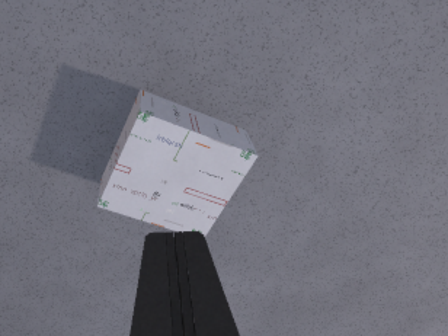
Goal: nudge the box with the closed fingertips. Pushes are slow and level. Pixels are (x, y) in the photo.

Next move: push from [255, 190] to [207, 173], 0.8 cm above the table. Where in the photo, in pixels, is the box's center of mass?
[173, 167]

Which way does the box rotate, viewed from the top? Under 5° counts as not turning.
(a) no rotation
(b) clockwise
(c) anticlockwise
a
